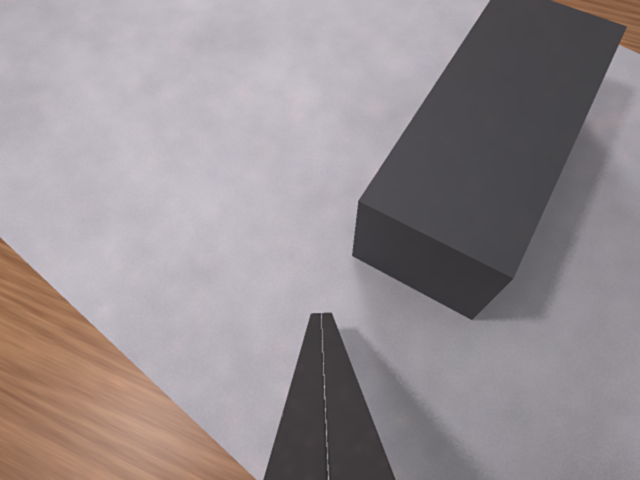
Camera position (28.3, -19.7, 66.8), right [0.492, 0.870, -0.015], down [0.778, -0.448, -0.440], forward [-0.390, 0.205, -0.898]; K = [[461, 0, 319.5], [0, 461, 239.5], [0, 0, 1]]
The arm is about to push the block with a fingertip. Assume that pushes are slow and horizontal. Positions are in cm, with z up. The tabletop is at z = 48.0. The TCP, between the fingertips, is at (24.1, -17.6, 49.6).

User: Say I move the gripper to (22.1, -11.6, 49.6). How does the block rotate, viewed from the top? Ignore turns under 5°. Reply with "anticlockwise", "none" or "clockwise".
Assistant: none
